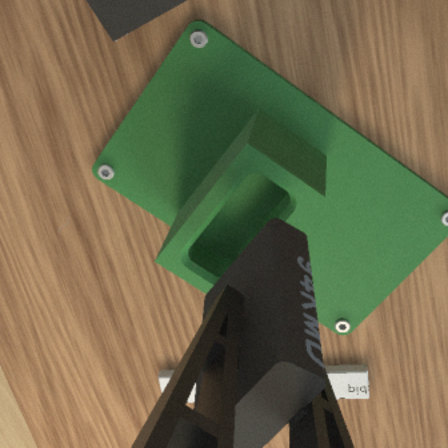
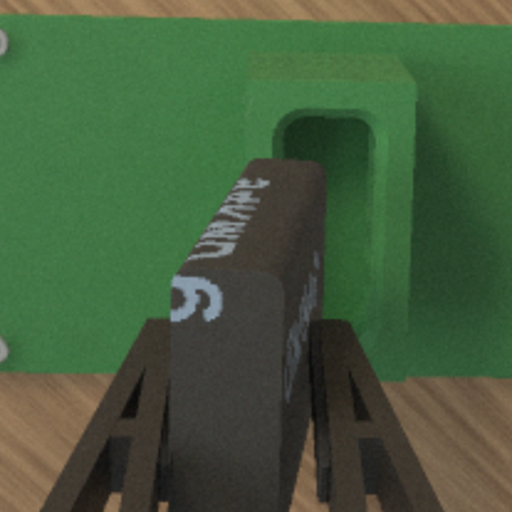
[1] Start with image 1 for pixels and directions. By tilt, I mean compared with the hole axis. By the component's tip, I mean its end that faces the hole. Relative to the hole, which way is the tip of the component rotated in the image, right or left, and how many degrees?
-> Left, 8 degrees
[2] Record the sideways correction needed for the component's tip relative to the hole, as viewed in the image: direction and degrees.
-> Right, 8°
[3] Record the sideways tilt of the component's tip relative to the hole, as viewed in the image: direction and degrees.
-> Left, 8°
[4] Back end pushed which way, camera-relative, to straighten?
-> Toward the camera.
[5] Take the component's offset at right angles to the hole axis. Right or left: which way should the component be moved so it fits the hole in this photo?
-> left
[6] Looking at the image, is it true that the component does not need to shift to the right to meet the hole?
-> Yes
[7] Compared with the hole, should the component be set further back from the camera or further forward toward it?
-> Further forward
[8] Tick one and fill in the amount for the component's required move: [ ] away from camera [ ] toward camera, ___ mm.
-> Toward camera, 2 mm
